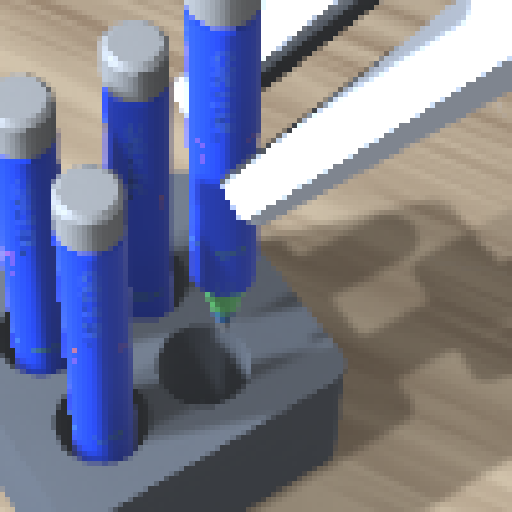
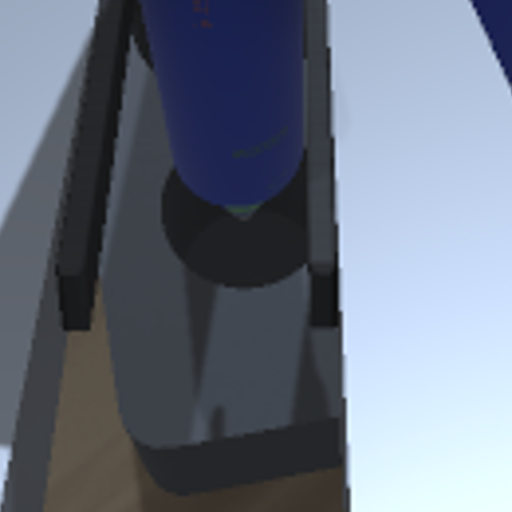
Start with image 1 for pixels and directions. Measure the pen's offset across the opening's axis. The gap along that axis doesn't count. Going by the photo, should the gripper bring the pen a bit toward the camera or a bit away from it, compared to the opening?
A bit toward the camera, 2 mm.
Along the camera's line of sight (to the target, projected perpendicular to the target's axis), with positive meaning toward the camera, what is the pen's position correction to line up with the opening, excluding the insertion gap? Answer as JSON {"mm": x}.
{"mm": 2}
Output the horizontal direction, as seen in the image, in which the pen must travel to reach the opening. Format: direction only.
left
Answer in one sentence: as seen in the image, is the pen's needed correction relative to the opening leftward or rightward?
Its needed correction is leftward.
